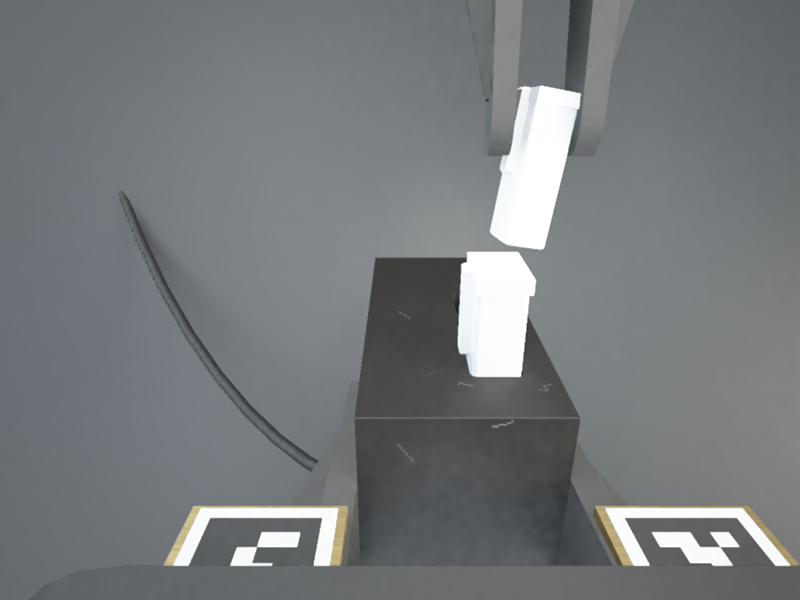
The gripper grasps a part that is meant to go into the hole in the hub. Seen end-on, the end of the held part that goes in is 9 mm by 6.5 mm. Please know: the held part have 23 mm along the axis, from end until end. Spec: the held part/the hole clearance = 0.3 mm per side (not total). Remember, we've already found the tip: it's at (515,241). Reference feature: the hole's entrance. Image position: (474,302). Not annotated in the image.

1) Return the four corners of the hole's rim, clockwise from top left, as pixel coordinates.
(451,291), (490,291), (499,314), (456,314)

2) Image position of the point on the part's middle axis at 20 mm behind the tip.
(545,112)

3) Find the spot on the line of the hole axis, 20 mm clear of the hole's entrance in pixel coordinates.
(481,186)

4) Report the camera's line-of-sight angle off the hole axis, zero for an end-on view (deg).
66 degrees

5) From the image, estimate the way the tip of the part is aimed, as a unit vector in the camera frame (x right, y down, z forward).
[-0.16, 0.94, 0.30]

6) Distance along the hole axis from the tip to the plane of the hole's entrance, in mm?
11.4 mm

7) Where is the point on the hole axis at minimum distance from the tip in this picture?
(478,238)

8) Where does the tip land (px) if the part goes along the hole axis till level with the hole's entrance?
(509,305)

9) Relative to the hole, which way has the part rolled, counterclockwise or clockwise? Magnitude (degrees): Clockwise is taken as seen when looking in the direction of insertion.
Counterclockwise, 6 degrees

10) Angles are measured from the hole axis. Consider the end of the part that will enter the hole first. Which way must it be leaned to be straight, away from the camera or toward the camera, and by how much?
Away from the camera, 7°

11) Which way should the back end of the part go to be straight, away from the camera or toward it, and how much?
Toward the camera, 7 degrees.

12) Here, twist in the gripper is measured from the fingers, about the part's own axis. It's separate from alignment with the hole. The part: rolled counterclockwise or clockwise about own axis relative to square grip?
Counterclockwise

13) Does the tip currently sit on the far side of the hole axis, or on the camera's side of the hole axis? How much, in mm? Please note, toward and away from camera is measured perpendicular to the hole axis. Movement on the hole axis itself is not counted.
Camera's side, 0.2 mm

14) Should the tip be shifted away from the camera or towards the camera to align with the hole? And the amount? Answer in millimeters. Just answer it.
Away, 0.2 mm
